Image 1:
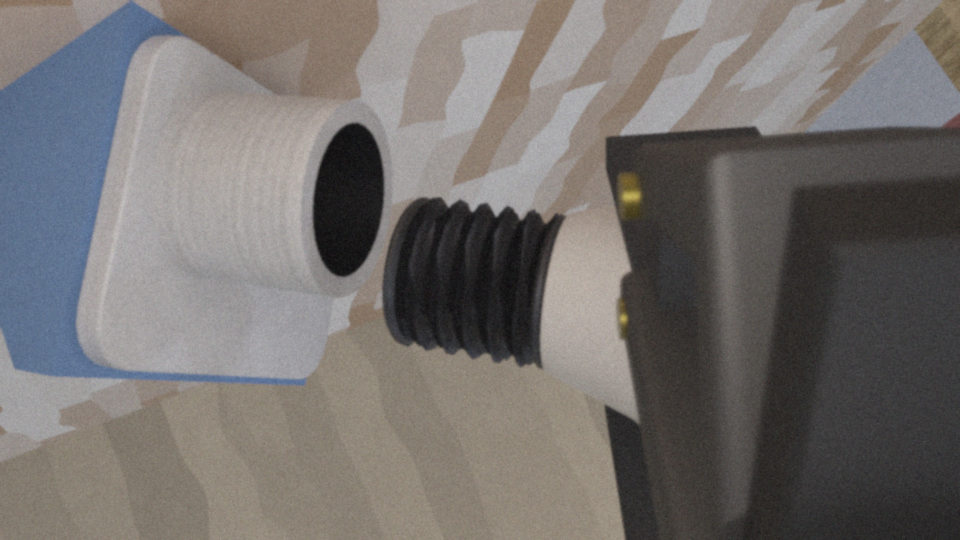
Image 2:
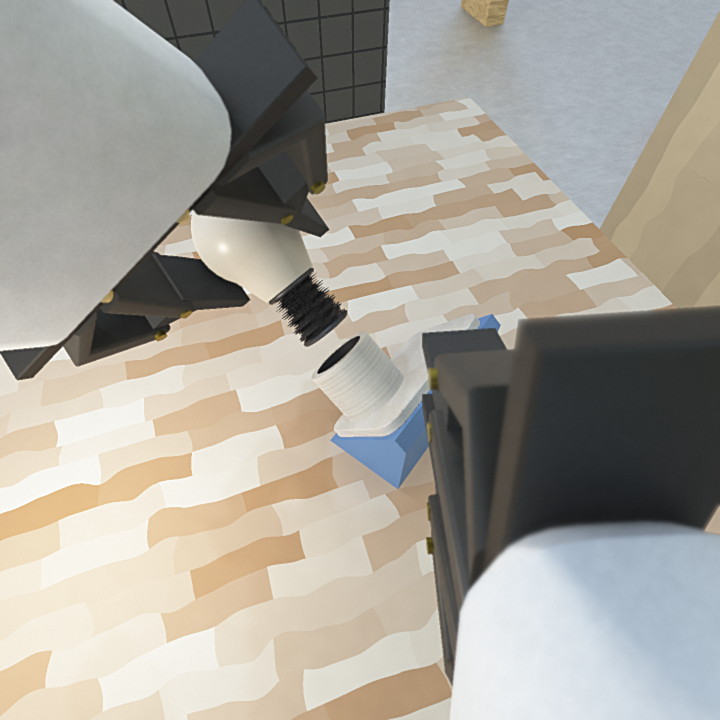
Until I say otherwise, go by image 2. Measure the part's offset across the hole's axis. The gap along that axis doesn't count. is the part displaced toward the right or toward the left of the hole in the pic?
toward the right
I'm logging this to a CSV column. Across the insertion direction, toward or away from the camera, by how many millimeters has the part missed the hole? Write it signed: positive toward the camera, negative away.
10.5
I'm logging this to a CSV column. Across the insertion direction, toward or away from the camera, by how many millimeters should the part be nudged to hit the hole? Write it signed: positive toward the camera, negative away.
-10.5
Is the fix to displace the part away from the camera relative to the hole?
Yes
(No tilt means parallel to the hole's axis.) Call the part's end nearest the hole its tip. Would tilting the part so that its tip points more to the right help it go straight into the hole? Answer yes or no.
yes
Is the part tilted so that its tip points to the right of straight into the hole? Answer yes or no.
no
